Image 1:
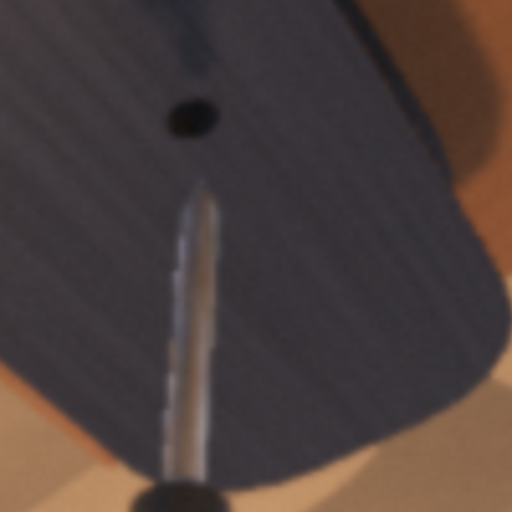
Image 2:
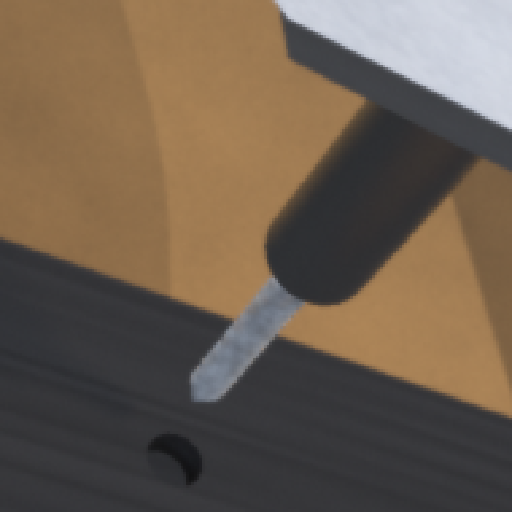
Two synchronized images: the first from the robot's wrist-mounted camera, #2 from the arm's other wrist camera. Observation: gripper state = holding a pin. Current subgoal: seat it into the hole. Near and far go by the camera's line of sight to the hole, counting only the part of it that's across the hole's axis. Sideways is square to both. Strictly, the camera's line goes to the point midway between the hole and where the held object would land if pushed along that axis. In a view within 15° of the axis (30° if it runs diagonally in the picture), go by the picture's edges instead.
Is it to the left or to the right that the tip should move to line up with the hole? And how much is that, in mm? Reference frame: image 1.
right, 0.8 mm
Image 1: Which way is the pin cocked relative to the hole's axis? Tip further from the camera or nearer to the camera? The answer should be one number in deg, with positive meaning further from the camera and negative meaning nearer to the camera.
4
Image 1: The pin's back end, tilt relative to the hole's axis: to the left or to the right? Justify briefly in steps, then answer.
Tip at [203, 179]
20 mm back along its center line: [188, 390]
If it were straight, that would be at [273, 385]
The difference has a component of 80.9 px to the left
At about 15.2 px/mm, that's 80.9 / 15.2 = 5.3 mm
Its back end leans asin(5.3 / 20) = 15° that way, so its tip points to the right
Answer: left
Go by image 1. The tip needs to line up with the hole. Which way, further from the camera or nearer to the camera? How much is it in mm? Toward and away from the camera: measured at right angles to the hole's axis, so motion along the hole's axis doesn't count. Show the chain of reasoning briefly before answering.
Image 1: tip at [203, 179], hole at [193, 119]
Image 2: tip at [195, 399], hole at [174, 459]
Let g be the gap along the axis, d the offset away from image 1's camera, and s the offset to the right in image 1
s ≈ -0.8 mm
In image 1 it looks 4.5 mm out along the axis: 0.7 g + 0.71 d = 4.5
In image 2 it looks -1.8 mm across the axis (right is positive): 0.97 d - 0.25 s = -1.8
Solving: g = 8.5 mm, d = -2.1 mm
Answer: further, 2.1 mm
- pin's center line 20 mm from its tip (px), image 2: [273, 306]
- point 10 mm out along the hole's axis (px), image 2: [233, 395]
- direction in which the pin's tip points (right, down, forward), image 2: [-0.42, 0.30, 0.86]
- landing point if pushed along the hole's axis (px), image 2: [146, 453]
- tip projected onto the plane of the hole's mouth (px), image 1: [176, 104]
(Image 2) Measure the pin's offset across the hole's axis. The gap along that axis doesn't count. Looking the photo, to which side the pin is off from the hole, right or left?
Left
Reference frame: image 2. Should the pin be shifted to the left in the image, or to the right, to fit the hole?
It should be shifted to the right.
